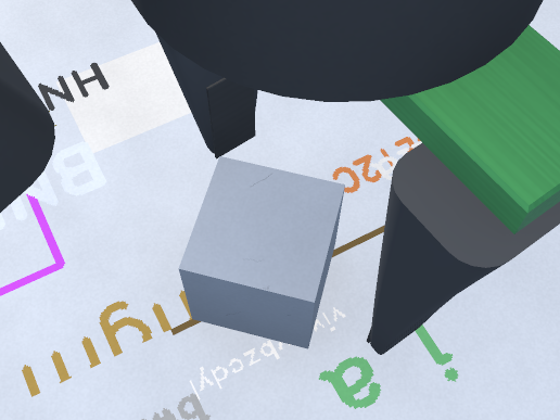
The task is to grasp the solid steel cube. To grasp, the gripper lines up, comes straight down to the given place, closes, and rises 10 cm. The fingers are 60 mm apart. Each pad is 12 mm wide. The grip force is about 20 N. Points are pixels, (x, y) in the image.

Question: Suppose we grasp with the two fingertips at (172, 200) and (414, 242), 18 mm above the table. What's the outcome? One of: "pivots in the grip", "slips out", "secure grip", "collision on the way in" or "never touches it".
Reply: secure grip
